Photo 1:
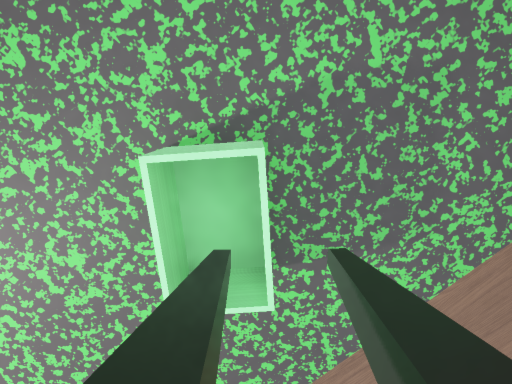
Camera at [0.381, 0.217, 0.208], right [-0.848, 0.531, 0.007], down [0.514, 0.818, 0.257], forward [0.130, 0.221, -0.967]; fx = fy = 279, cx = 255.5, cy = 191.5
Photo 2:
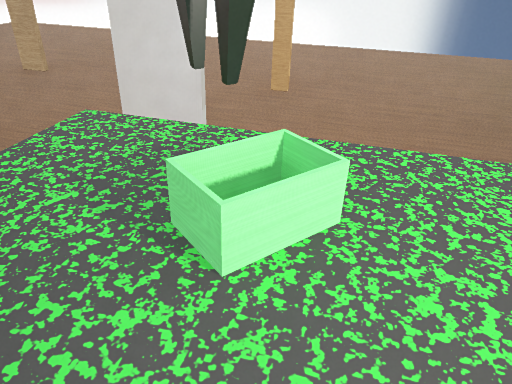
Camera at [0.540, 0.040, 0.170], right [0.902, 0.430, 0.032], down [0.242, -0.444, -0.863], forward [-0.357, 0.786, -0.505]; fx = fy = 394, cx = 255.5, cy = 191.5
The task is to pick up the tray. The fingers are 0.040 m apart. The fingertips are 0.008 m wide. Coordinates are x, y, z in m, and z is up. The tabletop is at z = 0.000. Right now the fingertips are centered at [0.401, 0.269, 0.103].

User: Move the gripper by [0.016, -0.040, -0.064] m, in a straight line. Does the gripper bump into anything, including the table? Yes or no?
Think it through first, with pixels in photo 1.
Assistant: Path of the gripper's tip: [279, 255] to [214, 168]
Height above the table: 0.103 m to 0.039 m
After 0.062 m, a finger hits the tray at [266, 174].
Answer: Yes
